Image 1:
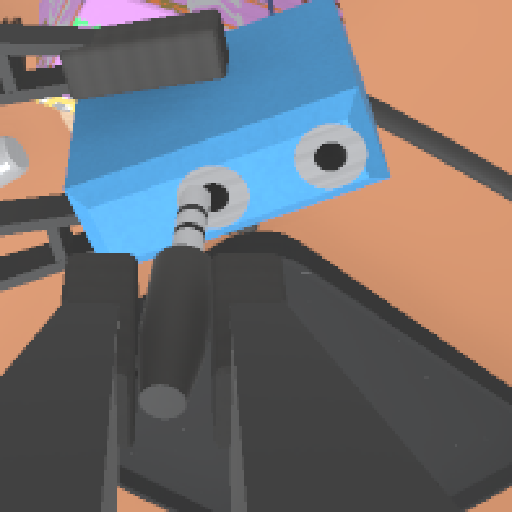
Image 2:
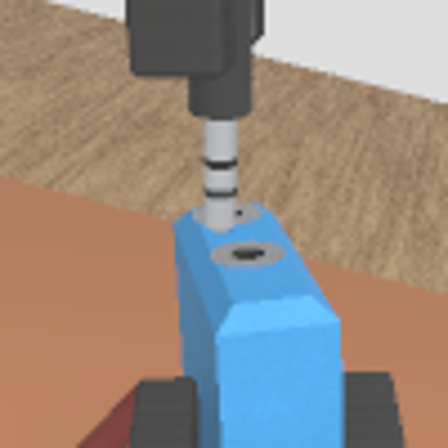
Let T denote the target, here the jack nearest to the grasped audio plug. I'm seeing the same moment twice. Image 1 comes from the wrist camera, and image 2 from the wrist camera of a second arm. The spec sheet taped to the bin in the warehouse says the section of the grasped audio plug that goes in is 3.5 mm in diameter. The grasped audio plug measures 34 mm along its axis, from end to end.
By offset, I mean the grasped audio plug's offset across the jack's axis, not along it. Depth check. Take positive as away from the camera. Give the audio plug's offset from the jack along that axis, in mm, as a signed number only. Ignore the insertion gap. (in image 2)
-1.4

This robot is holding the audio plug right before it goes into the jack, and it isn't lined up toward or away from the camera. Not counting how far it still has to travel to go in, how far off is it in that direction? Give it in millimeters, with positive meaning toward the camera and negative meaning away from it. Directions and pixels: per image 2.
+1.4 mm

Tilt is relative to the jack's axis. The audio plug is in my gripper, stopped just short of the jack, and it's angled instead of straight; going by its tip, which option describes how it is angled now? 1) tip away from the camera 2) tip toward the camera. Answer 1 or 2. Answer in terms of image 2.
1

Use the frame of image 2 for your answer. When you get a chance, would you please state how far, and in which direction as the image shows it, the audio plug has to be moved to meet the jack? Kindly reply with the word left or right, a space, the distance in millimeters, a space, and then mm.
right 2.9 mm

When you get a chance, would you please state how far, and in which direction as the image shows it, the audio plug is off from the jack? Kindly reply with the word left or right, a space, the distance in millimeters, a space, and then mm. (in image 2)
left 2.9 mm

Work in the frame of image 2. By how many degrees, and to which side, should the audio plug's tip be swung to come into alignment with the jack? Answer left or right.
3 degrees, right
